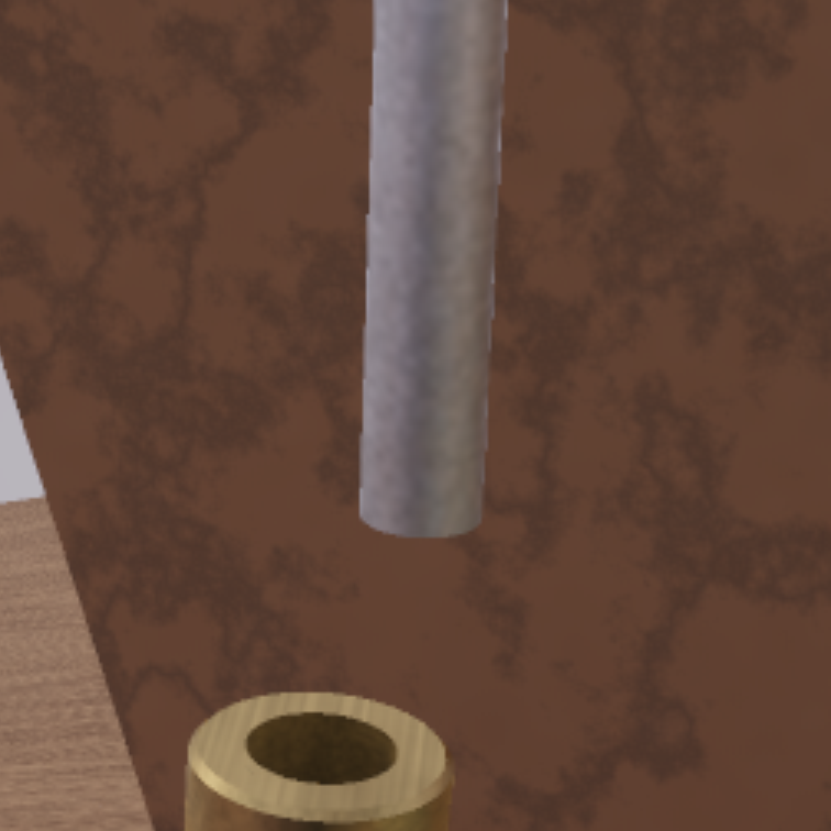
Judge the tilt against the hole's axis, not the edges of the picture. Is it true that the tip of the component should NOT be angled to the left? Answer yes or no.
no

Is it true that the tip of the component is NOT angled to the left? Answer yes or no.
yes

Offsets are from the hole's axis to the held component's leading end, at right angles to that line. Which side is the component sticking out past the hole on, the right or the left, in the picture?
right

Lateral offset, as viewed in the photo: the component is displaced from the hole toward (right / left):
Right

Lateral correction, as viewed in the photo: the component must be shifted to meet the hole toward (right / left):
Left

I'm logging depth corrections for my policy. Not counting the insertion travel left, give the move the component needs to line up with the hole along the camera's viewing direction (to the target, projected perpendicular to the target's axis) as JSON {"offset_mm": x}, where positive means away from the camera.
{"offset_mm": -5.7}
